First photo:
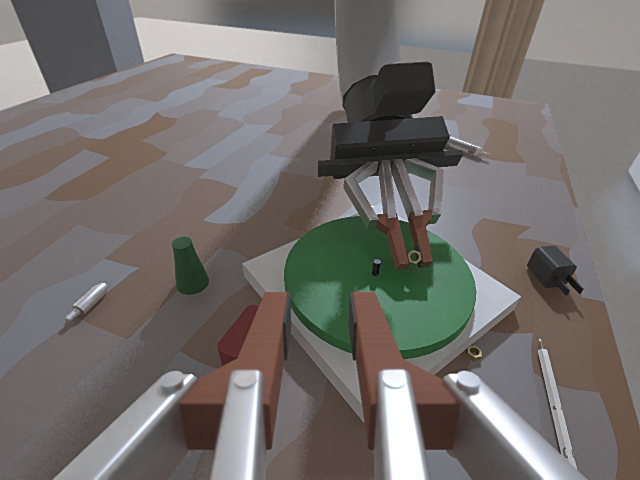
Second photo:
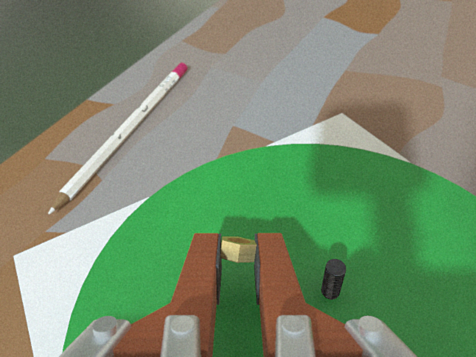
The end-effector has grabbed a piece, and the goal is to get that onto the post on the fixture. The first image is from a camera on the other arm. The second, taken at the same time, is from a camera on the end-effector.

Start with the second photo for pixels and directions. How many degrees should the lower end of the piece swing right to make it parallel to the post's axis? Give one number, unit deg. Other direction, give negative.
4
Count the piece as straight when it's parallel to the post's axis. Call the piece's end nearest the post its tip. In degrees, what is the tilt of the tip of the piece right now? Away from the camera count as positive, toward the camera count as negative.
-44°
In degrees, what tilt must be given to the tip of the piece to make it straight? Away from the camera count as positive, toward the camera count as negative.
+44°
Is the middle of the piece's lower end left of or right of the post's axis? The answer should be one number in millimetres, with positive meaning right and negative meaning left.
-28
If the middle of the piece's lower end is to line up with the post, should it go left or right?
Right
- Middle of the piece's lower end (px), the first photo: (413, 257)
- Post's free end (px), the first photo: (377, 261)
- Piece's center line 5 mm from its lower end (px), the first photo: (414, 256)
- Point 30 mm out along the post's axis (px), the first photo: (382, 231)
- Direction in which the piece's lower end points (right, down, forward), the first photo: [0.08, 0.13, 0.99]
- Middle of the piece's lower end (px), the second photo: (236, 257)
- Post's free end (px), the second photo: (336, 266)
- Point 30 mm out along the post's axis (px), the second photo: (352, 196)
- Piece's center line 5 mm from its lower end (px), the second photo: (238, 240)
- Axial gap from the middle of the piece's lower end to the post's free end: 4 mm
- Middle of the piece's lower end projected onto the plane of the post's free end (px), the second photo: (237, 264)
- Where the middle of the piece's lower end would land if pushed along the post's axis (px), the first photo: (412, 260)
